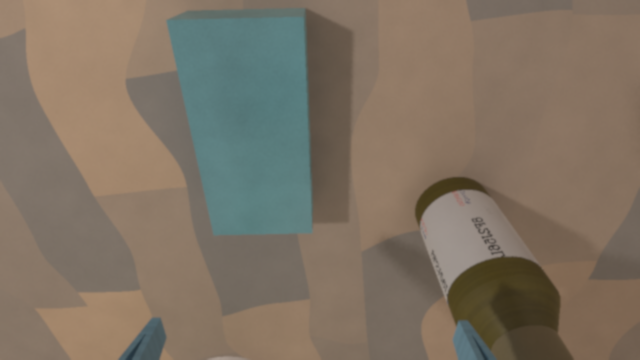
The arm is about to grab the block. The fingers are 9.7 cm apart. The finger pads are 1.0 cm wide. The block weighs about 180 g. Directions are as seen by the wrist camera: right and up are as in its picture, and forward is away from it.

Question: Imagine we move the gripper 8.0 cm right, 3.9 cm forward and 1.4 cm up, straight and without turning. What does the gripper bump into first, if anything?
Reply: Nothing
